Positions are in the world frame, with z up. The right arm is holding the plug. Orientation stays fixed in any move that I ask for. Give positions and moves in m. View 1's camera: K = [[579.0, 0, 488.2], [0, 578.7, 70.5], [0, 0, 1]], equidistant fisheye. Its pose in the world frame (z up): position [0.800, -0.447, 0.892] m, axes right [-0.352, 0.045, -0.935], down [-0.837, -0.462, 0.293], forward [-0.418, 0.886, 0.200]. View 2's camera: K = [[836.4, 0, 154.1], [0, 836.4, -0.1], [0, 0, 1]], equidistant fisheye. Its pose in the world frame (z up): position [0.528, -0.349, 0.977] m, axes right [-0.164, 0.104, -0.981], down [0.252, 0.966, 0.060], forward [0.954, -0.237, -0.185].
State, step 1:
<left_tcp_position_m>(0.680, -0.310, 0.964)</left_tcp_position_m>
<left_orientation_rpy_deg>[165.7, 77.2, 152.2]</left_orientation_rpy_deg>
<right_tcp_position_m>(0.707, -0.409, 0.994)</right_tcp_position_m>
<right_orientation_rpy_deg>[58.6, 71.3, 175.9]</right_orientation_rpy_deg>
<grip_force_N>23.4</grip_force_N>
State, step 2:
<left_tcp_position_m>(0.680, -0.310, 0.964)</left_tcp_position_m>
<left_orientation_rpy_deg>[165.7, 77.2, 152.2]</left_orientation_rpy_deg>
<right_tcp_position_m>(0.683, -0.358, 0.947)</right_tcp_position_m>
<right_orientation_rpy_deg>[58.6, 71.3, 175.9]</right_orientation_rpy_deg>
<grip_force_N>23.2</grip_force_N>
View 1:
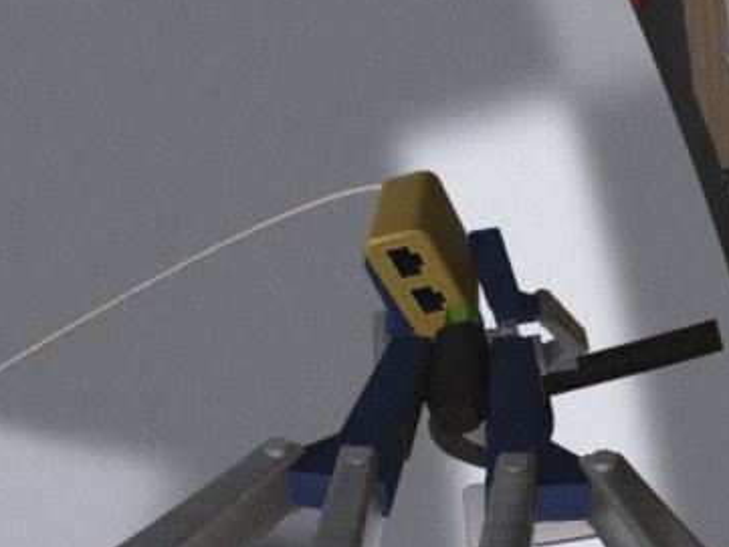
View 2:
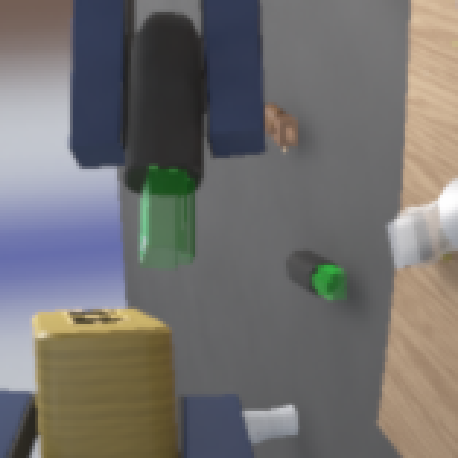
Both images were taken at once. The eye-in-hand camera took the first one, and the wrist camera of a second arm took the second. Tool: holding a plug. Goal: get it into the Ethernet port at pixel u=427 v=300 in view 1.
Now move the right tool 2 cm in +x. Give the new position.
(0.703, -0.358, 0.947)
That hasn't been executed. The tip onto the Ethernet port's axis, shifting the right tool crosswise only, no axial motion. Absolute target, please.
(0.685, -0.359, 0.959)
